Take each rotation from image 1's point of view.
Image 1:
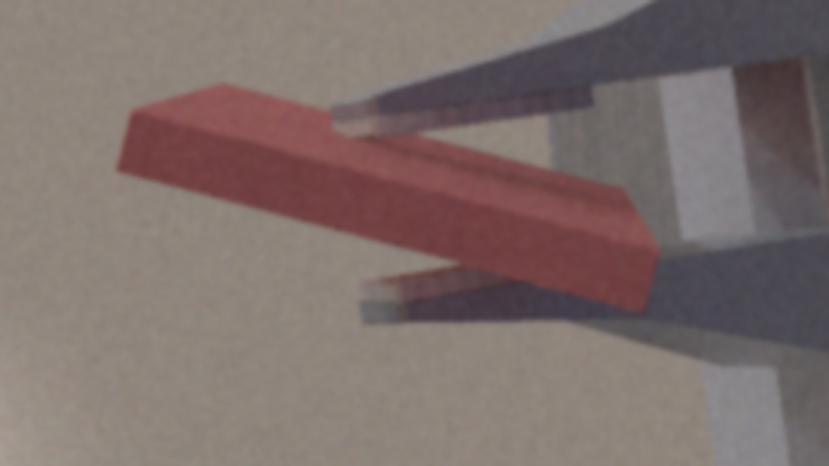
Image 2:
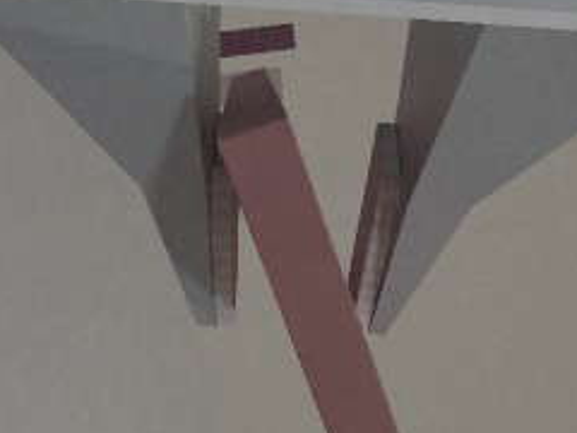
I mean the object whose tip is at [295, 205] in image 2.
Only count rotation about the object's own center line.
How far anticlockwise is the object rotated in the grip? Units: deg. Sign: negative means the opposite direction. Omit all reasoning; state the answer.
-23
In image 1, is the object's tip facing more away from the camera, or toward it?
toward
